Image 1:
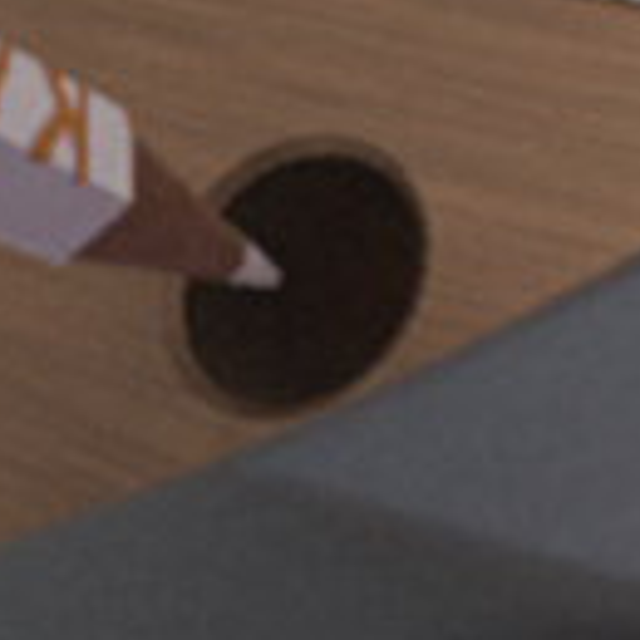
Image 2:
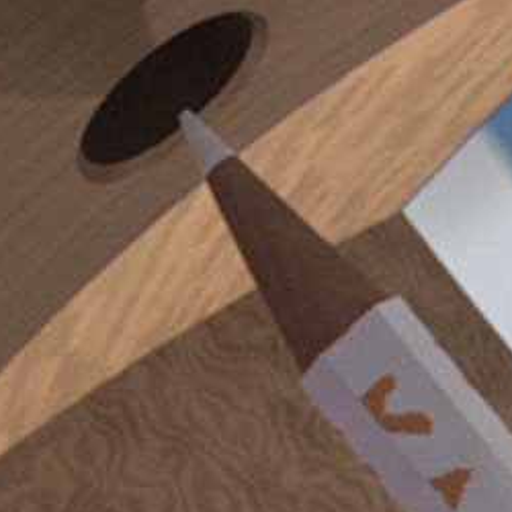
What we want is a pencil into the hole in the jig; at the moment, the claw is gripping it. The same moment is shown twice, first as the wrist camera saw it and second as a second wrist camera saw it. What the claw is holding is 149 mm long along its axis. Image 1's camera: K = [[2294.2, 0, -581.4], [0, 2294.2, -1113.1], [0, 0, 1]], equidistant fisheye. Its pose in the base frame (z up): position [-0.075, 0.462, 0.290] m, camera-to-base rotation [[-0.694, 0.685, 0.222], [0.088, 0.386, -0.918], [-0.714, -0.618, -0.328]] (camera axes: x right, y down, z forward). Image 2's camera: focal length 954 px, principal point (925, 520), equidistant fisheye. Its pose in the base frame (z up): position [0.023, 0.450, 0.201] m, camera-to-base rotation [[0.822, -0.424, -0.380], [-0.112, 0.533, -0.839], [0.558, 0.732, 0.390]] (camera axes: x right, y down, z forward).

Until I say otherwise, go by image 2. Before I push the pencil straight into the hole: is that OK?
Yes. It's lined up and straight, so guide it straight in.
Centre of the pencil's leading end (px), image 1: (272, 278)
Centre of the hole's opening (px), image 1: (291, 275)
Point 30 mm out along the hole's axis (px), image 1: (12, 139)
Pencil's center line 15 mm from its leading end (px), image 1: (141, 216)
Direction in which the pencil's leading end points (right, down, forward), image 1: [0.71, 0.62, 0.33]
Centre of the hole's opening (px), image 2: (173, 98)
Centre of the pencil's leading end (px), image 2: (183, 114)
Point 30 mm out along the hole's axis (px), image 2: (390, 390)
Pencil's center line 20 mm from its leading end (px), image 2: (325, 308)
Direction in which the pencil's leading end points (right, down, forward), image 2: [-0.56, -0.73, -0.39]
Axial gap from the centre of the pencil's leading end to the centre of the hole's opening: 2 mm
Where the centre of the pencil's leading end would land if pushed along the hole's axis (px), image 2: (171, 96)
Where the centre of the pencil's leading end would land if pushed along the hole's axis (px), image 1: (288, 285)

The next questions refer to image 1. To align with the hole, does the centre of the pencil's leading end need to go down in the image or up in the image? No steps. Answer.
Up

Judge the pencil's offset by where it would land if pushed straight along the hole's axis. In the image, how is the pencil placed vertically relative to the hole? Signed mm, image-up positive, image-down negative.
-1 mm
